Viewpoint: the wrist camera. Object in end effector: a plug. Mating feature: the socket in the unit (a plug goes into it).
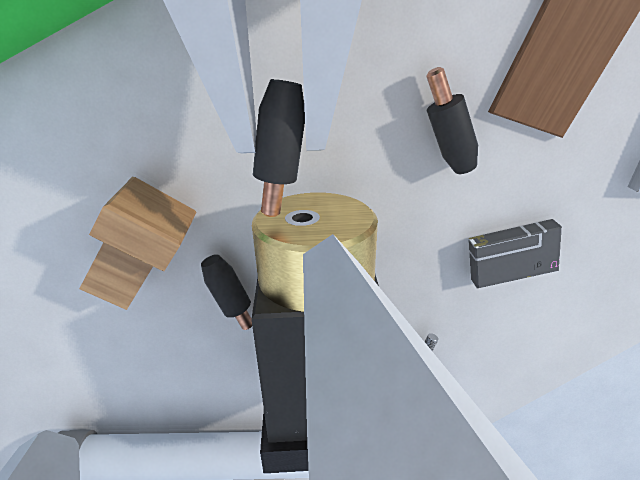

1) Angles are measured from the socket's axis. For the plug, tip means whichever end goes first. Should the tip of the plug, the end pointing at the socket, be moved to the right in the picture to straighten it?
Yes
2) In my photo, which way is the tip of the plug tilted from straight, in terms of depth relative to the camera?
Toward the camera
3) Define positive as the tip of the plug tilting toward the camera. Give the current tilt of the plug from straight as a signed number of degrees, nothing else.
3
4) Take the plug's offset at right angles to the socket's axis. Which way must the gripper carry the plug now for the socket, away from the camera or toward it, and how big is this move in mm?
Away from the camera, 3.3 mm.
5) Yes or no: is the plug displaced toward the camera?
Yes
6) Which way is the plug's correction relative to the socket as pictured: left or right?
Right
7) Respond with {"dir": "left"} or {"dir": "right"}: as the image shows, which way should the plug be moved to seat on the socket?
{"dir": "right"}
